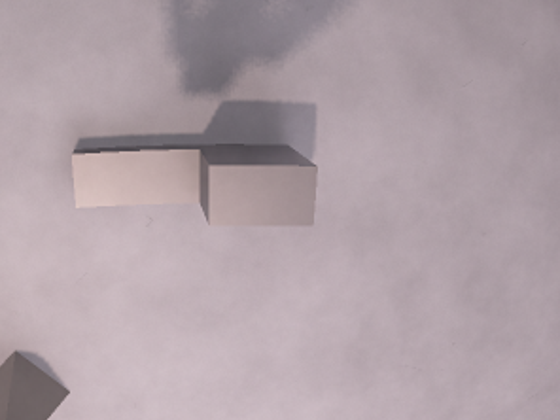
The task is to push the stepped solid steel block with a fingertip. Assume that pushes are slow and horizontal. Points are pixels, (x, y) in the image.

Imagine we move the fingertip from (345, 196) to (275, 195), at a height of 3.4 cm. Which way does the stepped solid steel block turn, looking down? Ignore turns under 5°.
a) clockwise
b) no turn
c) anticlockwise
b
